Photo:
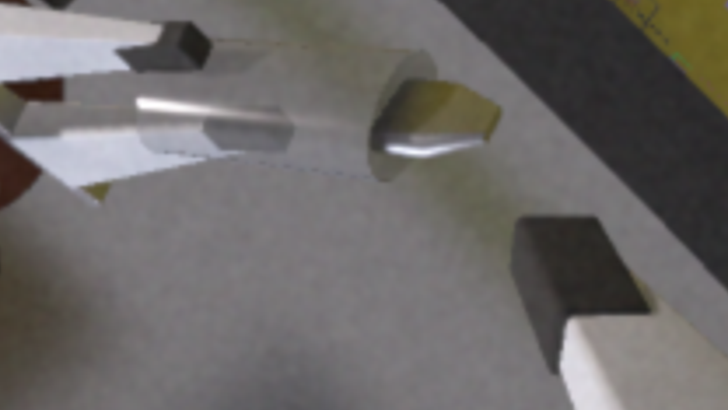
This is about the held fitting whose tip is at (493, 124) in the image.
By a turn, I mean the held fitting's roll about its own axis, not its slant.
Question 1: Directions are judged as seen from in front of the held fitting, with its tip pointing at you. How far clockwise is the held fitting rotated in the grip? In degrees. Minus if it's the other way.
+20
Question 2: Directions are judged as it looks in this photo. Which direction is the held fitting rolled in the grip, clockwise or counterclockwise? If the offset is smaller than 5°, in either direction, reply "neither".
clockwise
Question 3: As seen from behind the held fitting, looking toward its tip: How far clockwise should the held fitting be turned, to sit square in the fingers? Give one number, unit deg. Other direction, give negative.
+20
